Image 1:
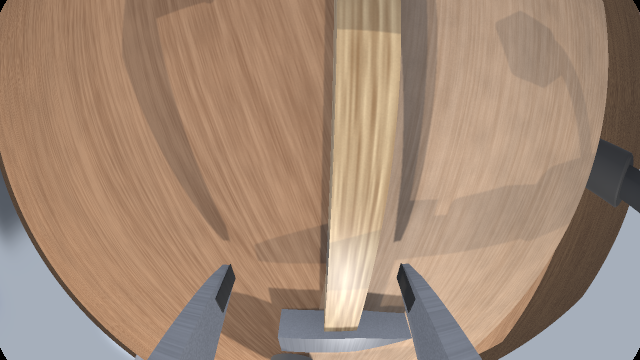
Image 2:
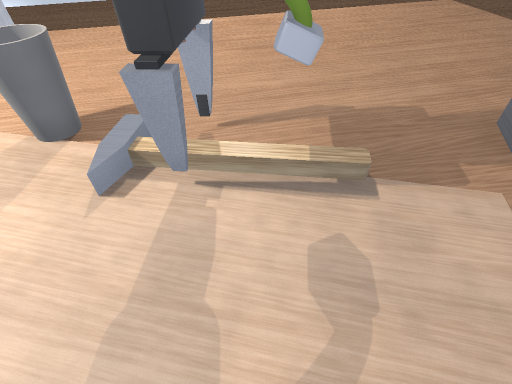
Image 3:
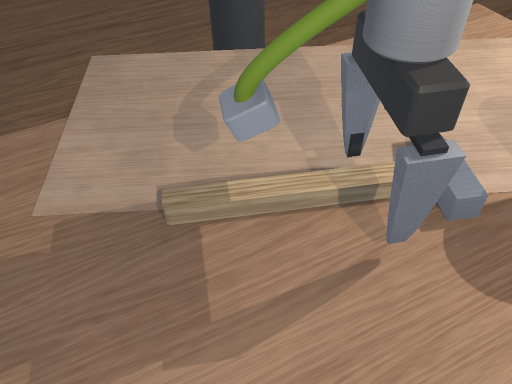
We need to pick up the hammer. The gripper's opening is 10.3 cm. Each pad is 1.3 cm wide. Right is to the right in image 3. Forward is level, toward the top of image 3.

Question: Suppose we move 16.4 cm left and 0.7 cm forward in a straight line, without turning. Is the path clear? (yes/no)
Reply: yes
